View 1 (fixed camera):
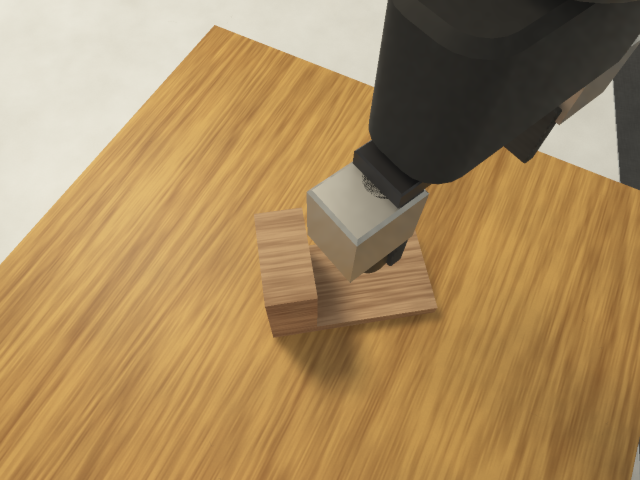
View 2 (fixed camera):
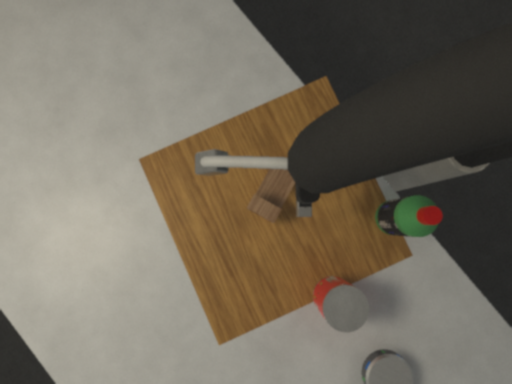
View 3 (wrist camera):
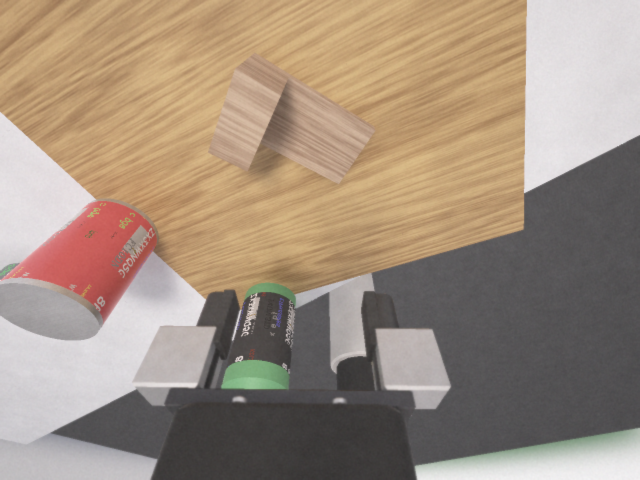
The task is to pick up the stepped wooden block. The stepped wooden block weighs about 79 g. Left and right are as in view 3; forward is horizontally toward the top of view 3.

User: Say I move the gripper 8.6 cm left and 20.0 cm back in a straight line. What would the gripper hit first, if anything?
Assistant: The bottle
